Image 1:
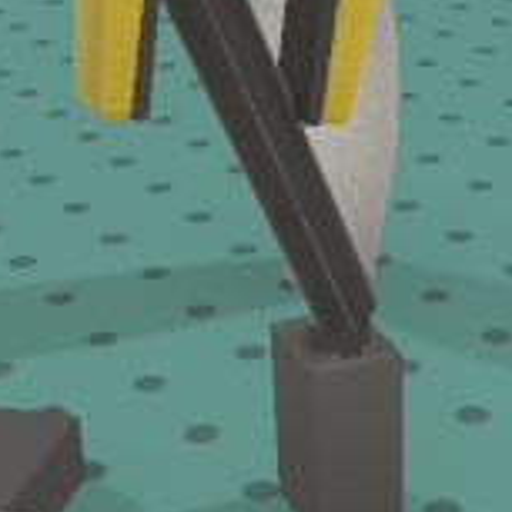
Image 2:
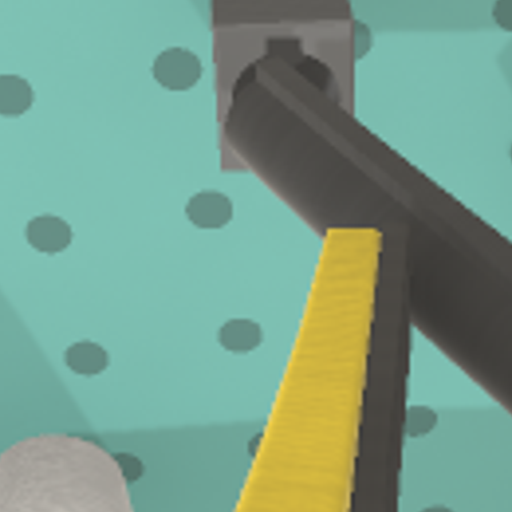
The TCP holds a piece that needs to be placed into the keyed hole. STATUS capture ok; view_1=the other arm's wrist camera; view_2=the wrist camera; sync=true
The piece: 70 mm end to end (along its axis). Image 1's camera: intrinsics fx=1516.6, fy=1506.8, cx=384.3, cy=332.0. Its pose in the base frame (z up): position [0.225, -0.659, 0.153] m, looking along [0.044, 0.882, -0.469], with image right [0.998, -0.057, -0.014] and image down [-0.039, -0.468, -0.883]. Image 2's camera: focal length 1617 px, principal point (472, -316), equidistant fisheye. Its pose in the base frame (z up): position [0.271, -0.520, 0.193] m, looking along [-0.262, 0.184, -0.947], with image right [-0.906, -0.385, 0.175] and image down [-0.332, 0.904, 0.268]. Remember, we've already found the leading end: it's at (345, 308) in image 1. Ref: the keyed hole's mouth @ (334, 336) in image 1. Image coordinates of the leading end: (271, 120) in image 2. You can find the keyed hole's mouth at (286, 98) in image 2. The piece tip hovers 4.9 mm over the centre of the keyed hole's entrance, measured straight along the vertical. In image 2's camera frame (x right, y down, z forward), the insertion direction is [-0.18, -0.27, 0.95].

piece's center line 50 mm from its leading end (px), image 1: (232, 59)
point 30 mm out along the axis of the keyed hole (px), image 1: (329, 167)
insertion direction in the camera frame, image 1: [0.01, 0.88, 0.47]
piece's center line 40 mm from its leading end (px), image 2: (461, 286)
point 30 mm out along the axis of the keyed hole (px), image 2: (309, 253)
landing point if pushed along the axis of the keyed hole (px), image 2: (268, 98)
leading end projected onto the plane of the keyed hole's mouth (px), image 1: (345, 334)
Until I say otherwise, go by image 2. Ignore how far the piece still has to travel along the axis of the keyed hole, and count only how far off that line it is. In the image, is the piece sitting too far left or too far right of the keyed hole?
Left
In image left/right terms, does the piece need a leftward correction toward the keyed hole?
No
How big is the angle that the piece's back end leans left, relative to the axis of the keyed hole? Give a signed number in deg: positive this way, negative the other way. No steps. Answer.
-22
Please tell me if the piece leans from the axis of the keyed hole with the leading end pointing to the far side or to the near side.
far side
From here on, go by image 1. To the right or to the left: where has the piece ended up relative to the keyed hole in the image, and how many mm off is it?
To the right, 1.8 mm
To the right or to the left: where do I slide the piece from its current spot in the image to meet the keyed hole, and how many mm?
To the left, 1.8 mm
